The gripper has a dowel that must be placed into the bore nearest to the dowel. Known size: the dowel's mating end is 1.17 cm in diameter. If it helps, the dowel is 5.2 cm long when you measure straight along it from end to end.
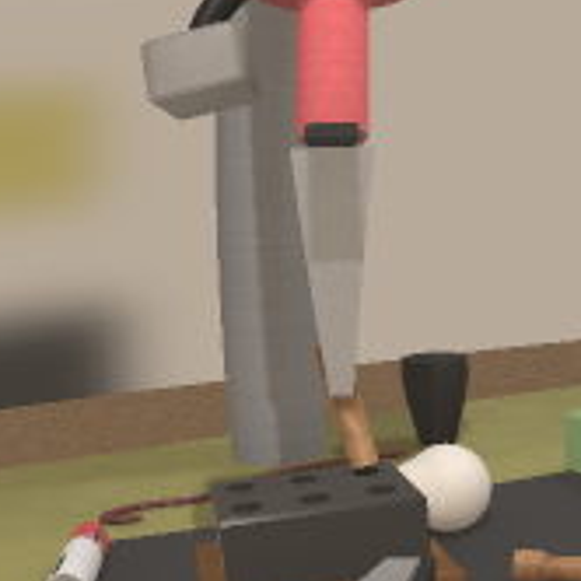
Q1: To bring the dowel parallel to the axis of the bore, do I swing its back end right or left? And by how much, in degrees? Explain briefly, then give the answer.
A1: Tip at (365, 465)
20 mm back along its center line: (352, 418)
If it were straight, that would be at (362, 418)
The difference has a component of 10.4 px left
At about 2.45 px/mm, that's 10.4 / 2.45 = 4.2 mm
Its back end leans asin(4.2 / 20) = 12° that way, so its tip points right
Final answer: right, 12°
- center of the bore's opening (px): (365, 471)
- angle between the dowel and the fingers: 20°
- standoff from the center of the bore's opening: 2.1 mm
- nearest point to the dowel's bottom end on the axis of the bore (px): (365, 466)
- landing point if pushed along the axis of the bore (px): (365, 470)
